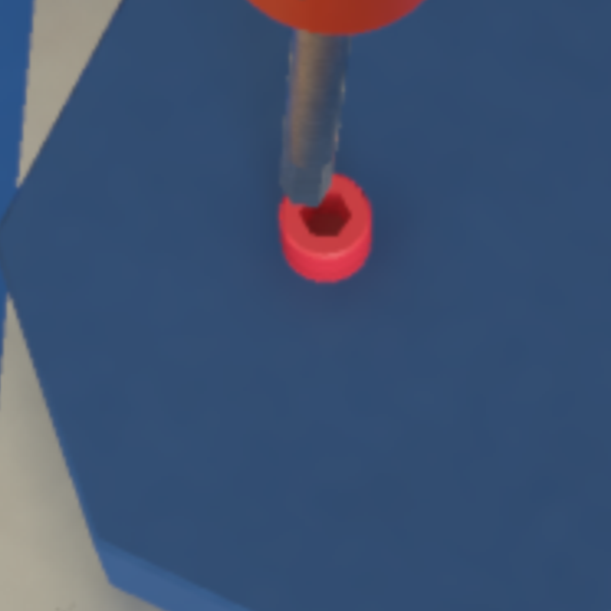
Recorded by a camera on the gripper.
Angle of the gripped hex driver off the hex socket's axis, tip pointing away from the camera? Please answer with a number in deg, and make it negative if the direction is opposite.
1
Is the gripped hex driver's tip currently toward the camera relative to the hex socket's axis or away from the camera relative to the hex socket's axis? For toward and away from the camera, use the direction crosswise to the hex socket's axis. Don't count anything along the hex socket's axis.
toward
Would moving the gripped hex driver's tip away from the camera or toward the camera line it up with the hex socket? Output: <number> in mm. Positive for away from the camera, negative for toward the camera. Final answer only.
8
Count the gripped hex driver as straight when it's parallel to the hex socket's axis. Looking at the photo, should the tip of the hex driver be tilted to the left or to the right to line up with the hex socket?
To the right.
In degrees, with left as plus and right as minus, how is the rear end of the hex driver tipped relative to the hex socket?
-3°
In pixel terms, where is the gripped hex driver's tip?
(305, 185)
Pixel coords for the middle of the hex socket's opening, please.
(325, 214)
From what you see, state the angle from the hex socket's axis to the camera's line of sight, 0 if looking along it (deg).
23°
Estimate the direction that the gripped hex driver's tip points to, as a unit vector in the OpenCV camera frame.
[-0.06, 0.17, 0.98]
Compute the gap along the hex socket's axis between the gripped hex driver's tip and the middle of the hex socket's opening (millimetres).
26 mm
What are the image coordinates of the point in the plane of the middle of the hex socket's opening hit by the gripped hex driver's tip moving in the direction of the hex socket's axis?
(309, 284)
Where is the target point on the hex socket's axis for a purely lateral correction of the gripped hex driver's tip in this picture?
(322, 107)
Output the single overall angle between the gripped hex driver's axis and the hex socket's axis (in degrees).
4°
